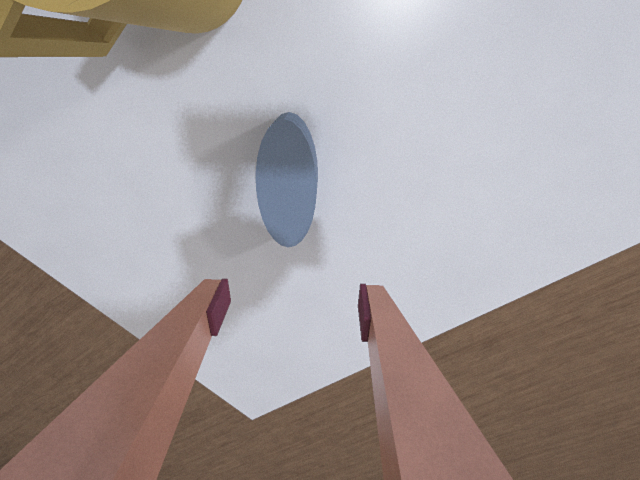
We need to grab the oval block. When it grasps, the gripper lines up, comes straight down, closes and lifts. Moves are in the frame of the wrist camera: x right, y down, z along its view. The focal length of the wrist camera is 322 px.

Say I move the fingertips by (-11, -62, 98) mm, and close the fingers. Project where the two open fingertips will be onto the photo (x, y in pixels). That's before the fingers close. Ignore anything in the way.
(255, 173) and (324, 175)

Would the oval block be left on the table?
No.

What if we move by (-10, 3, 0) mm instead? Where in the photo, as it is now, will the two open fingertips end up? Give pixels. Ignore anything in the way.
(201, 297) and (329, 302)

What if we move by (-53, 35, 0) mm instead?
(81, 387) and (209, 392)

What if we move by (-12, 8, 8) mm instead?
(204, 306) and (324, 310)

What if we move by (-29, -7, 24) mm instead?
(178, 265) and (284, 269)
